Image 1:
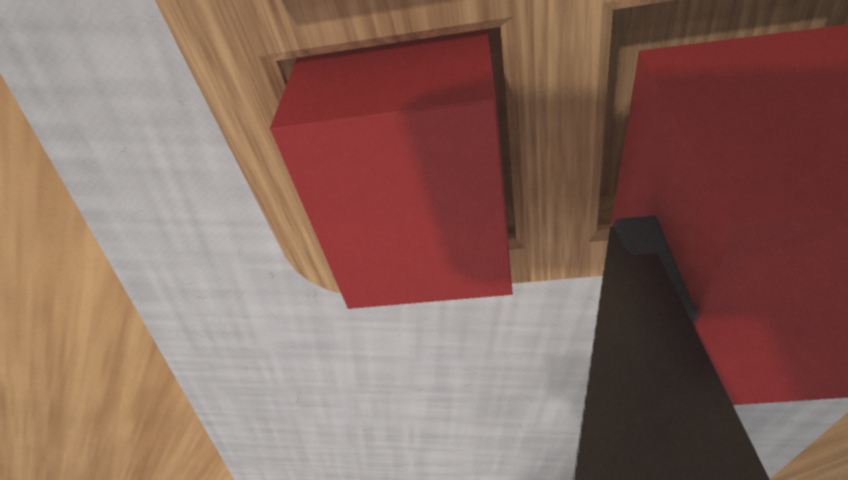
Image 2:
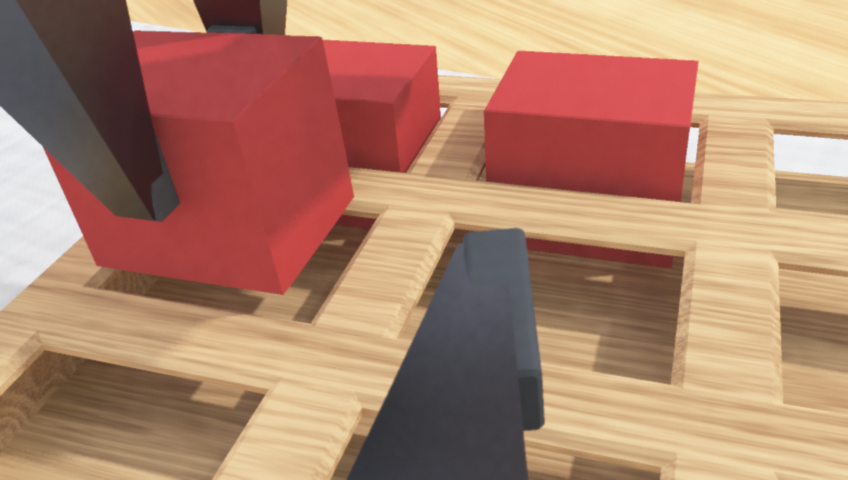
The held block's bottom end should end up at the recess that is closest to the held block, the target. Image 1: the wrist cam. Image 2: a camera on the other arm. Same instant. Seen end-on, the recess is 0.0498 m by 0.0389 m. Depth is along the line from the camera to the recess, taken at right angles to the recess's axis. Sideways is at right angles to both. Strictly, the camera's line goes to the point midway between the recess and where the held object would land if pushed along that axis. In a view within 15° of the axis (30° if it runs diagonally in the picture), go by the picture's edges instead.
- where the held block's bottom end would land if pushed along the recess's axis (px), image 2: (232, 242)
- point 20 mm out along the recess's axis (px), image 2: (223, 165)

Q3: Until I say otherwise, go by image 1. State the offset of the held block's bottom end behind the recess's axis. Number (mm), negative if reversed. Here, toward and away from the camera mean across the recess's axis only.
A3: 2

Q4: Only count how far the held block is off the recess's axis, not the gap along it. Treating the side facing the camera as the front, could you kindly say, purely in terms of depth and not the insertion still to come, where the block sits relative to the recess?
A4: Behind it
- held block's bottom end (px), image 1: (716, 151)

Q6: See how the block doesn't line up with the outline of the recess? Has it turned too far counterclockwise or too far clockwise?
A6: clockwise
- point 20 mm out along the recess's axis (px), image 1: (756, 201)
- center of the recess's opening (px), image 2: (243, 243)
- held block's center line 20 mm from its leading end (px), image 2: (204, 153)
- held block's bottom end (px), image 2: (229, 231)
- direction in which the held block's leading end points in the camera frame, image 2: [0.12, 0.80, 0.59]

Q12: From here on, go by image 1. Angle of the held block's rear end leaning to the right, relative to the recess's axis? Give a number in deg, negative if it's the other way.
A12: 0

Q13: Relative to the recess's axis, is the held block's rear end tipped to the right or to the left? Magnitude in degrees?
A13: 0°

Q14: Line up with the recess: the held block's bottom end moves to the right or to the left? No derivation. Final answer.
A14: right

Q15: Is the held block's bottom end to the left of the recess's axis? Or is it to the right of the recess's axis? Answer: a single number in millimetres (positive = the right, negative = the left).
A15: -1

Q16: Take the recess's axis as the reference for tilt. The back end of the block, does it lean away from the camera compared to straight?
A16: Yes

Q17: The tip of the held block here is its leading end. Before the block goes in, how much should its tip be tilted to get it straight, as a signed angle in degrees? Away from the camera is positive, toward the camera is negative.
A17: +3°
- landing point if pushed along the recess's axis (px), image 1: (711, 141)
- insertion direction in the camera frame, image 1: [0.02, -0.71, 0.70]
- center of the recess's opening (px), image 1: (713, 129)
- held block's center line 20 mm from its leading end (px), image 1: (762, 229)

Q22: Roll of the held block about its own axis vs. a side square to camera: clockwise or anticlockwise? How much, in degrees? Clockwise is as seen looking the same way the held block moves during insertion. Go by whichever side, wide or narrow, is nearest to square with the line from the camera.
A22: 33° clockwise

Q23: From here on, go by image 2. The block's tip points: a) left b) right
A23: b

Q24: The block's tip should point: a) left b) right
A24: a
